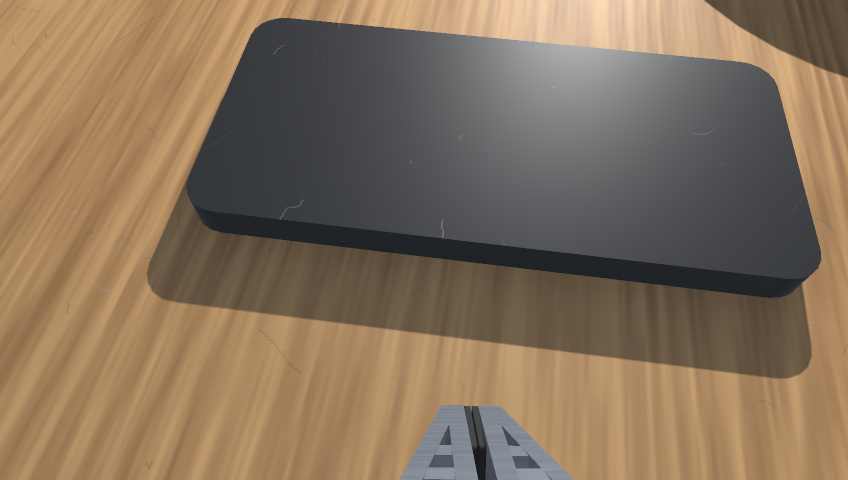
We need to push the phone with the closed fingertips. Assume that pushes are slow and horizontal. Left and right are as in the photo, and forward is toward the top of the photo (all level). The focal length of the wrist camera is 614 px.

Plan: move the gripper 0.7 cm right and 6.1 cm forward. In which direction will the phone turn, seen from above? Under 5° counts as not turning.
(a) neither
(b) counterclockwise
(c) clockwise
a

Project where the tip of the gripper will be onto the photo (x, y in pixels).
(489, 187)

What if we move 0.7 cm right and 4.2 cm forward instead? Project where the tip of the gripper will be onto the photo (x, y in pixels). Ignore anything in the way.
(492, 251)

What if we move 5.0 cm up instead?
(500, 325)
